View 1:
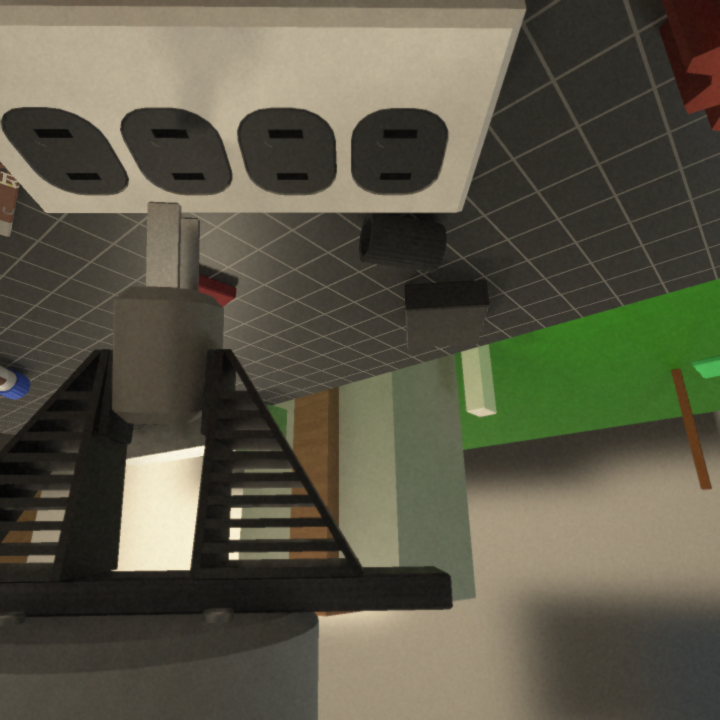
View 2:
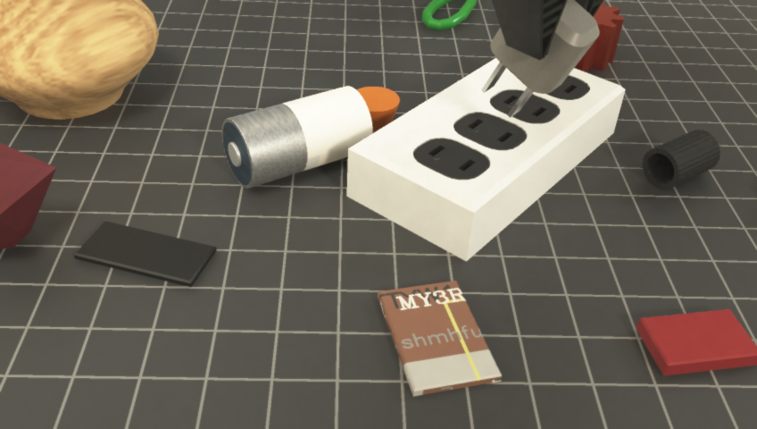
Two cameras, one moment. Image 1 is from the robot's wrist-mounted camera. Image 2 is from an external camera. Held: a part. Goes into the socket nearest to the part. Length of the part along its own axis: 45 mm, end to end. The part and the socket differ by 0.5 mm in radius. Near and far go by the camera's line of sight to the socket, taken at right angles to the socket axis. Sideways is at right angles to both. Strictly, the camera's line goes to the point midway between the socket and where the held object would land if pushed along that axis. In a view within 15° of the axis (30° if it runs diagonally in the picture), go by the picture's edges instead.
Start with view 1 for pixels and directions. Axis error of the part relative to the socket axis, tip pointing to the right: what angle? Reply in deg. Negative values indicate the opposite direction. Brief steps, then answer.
Tip at x=175, y=210
30 mm back along its center line: x=172, y=349
If it were straight, that would be at x=157, y=338
The difference has a component of 18.3 px to the right
At about 5.21 px/mm, that's 18.3 / 5.21 = 3.5 mm
Its tail end leans asin(3.5 / 30) = 7° that way, so its tip points to the left
=> -7
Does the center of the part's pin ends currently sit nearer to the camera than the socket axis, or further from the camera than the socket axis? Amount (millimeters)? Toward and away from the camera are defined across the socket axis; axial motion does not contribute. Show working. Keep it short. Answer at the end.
View 1: tip at x=175, y=210, socket at x=179, y=156
View 2: tip at x=500, y=101, socket at x=490, y=130
Let g be the gap along the axis, d the offset away from view 1's camera, and s the offset to the right in view 1
s ≈ 0.8 mm
In view 1 it looks 11.1 mm out along the axis: 0.75 g + 0.66 d = 11.1
In view 2 it looks 10.6 mm out along the axis: 0.85 g - 0.41 d + 0.33 s = 10.6
Solving: g = 13.1 mm, d = 1.9 mm
=> further, 1.9 mm
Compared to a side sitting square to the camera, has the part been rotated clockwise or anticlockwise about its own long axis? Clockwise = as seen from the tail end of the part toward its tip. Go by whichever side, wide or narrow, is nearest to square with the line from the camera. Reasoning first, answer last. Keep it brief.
Across its tip, its midline runs from x=160, y=210 to x=190, y=211
Square to the camera, that would run from x=159, y=208 to x=191, y=212
So it's rolled about 19° anticlockwise
=> anticlockwise
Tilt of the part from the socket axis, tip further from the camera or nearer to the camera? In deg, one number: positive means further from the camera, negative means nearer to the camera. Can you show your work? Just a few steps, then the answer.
If it were straight, the part would be seen about 54° from end-on
It's seen about 77° from end-on
Its tail end leans 77 - 54 = 23° further from the camera, so its tip points nearer to the camera
=> -23
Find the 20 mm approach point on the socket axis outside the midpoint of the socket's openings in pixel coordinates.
x=168, y=232
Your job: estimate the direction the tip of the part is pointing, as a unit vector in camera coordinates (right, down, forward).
[0.04, -1.00, -0.04]
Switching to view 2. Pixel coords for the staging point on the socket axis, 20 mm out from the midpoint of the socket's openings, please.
x=497, y=81
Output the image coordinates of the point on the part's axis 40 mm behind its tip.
x=557, y=18
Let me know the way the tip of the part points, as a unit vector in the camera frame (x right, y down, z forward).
[-0.33, 0.53, 0.78]
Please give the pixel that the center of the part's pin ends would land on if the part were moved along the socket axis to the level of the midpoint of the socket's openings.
x=494, y=132
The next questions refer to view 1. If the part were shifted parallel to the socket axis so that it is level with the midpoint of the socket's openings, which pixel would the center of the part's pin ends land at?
x=182, y=163
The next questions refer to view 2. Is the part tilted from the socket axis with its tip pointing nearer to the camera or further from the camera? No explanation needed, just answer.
further
